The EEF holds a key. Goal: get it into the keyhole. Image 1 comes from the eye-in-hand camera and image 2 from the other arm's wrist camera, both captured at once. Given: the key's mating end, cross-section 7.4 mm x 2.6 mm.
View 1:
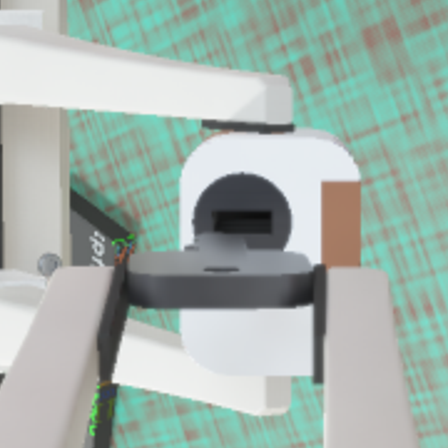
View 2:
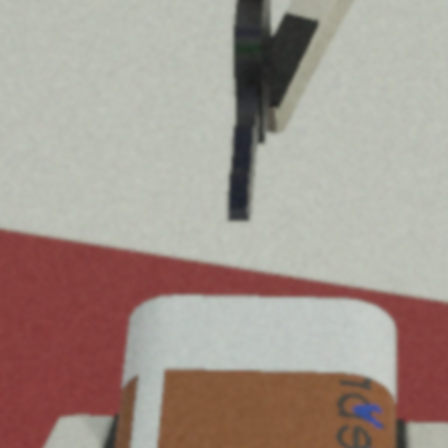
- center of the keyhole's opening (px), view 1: (242, 222)
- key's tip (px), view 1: (212, 243)
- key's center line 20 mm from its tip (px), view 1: (216, 265)
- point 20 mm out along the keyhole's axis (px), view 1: (238, 239)
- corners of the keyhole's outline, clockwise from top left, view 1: (212, 210), (272, 210), (272, 234), (212, 234)
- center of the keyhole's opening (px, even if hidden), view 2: (223, 338)
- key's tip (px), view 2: (237, 215)
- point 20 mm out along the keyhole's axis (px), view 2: (233, 212)
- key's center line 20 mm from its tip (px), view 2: (248, 106)
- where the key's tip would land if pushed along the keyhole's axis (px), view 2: (229, 322)
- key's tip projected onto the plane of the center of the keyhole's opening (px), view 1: (217, 229)
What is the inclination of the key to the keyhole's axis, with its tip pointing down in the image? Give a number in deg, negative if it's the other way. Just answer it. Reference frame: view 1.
-1
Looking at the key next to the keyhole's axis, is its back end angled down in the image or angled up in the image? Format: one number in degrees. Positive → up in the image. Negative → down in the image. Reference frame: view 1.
-1
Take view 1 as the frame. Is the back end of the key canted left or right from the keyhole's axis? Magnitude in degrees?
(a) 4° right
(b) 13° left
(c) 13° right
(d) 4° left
a
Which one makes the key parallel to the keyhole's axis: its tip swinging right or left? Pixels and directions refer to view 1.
right
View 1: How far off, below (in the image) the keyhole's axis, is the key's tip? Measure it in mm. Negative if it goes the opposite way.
1
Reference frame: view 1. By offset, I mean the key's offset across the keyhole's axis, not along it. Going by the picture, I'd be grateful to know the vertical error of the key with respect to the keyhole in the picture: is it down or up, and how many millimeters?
Down, 1 mm
